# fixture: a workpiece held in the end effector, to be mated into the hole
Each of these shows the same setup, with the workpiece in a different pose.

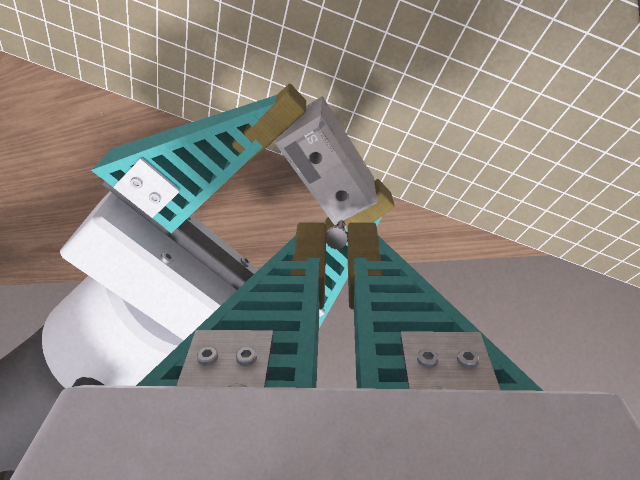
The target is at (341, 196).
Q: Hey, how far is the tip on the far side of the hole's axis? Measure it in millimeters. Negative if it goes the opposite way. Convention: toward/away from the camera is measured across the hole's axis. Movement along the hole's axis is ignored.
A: +7
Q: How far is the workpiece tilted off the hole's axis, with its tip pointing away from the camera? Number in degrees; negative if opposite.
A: +17.1
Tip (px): (341, 224)
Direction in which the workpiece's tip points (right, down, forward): [0.14, -0.30, 0.94]
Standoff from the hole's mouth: 8 mm

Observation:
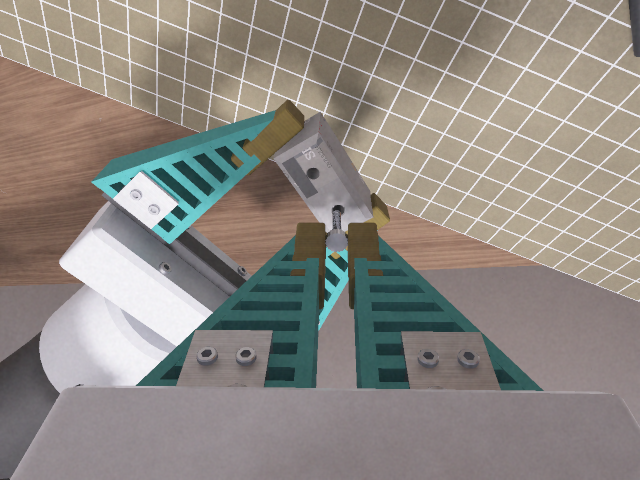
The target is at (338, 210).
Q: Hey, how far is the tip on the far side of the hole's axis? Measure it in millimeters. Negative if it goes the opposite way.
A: -3
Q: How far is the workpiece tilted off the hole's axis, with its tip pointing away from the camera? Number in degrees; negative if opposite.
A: 0.0
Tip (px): (336, 213)
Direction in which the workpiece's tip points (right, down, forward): [0.03, -0.56, 0.83]
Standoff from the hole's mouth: 7 mm
